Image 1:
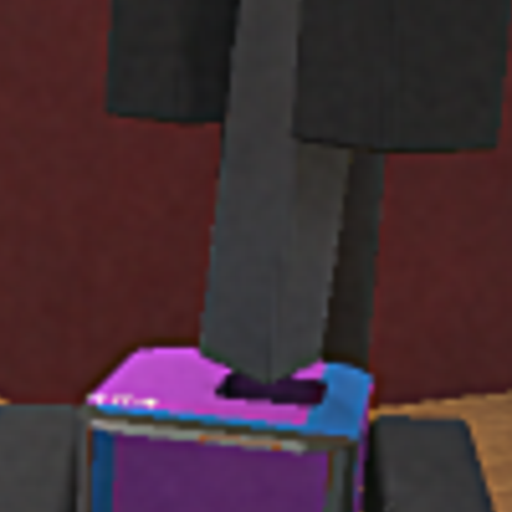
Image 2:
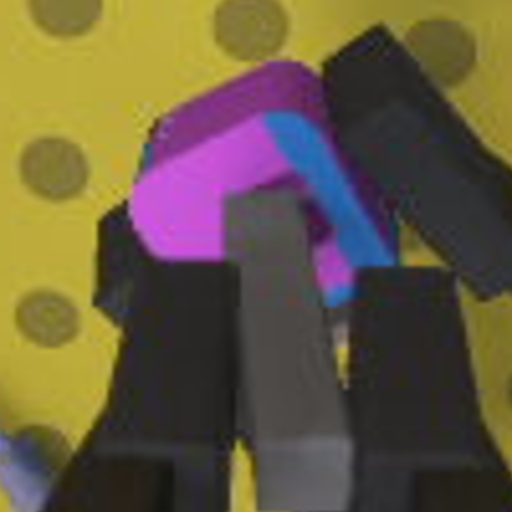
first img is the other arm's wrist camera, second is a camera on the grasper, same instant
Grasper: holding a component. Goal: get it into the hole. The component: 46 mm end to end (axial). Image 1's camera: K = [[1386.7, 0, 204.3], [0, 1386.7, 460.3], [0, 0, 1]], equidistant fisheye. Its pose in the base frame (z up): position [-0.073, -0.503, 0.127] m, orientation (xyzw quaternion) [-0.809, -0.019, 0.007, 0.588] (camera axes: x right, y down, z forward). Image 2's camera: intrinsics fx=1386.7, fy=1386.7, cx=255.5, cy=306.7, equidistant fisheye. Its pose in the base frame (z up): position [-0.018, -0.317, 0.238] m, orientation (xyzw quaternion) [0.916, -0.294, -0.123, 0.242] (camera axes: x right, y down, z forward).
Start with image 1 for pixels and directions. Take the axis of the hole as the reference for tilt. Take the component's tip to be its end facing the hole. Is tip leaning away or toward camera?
away

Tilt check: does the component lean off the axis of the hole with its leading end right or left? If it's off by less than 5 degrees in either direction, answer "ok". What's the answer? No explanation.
ok

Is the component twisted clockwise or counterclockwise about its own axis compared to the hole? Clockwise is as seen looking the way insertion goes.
clockwise

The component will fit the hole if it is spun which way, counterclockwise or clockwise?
counterclockwise

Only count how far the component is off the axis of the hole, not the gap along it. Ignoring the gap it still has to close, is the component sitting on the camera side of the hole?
No

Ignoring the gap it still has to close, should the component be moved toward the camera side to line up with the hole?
Yes

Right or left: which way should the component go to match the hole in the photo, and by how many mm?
Right, 2 mm

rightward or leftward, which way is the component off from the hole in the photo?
leftward
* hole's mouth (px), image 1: [272, 388]
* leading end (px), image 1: [258, 361]
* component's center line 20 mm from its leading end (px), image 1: [284, 166]
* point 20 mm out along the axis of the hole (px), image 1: [287, 185]
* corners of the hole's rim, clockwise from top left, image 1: [227, 370], [330, 380], [320, 408], [210, 396]
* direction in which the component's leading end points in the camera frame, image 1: [-0.11, 0.88, 0.45]
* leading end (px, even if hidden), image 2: [259, 222]
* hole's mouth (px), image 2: [279, 220]
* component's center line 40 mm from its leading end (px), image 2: [299, 442]
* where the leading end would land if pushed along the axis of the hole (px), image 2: [260, 214]
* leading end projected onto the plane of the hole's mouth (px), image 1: [257, 382]
